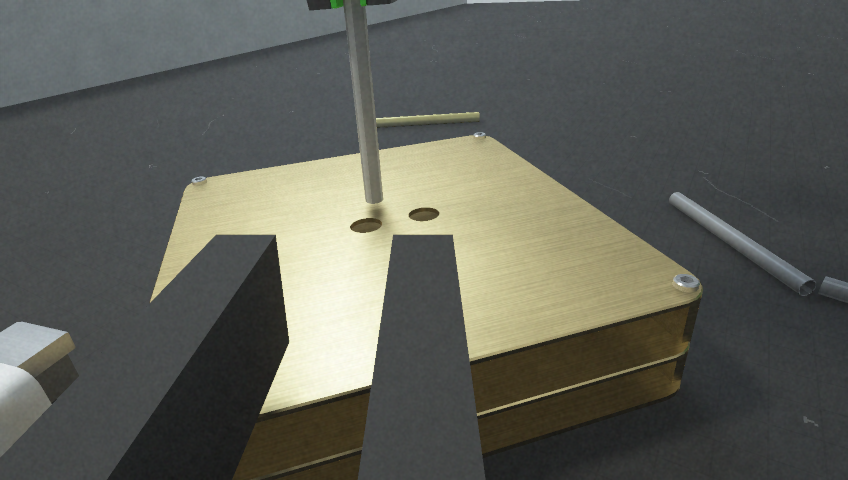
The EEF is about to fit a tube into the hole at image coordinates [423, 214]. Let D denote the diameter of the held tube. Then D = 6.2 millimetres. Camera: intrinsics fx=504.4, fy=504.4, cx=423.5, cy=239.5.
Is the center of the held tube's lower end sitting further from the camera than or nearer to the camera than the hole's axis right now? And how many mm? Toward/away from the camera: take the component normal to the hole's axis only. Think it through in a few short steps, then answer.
Leading end at (374, 199), hole at (423, 214)
Gap along the axis ≈ 2.1 mm
Pushed straight in, it lands at (375, 205)
Its miss has a component of 13.4 px further from the camera
Scale that way ≈ 1.27 px/mm
Offset = 13.4 / 1.27 = 10.6 mm
Final answer: 10.6 mm further
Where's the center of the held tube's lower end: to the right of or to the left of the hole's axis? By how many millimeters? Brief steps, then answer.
Leading end at (374, 199), hole at (423, 214)
Gap along the axis ≈ 2.1 mm
Pushed straight in, it lands at (375, 205)
Its miss has a component of 47.6 px to the left
Scale that way ≈ 2.98 px/mm
Offset = 47.6 / 2.98 = 16.0 mm
Final answer: 16.0 mm left
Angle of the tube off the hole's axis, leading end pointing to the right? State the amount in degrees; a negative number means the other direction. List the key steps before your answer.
Leading end at (374, 199)
50 mm back along its center line: (358, 45)
If it were straight, that would be at (355, 45)
The difference has a component of 3.7 px to the right
At about 3.42 px/mm, that's 3.7 / 3.42 = 1.1 mm
Its top leans asin(1.1 / 50) = 1° that way, so its leading end points to the left
Final answer: -1
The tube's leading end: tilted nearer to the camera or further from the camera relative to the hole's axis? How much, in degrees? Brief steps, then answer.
Leading end at (374, 199)
50 mm back along its center line: (358, 45)
If it were straight, that would be at (355, 45)
The difference has a component of 0.8 px nearer to the camera
At about 0.49 px/mm, that's 0.8 / 0.49 = 1.6 mm
Its top leans asin(1.6 / 50) = 2° that way, so its leading end points further from the camera
Final answer: 2° further
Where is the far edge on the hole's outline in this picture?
(422, 207)
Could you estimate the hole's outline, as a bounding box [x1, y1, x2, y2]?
[408, 207, 439, 221]
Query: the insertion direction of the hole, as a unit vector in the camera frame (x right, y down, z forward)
[0.07, 0.87, 0.48]
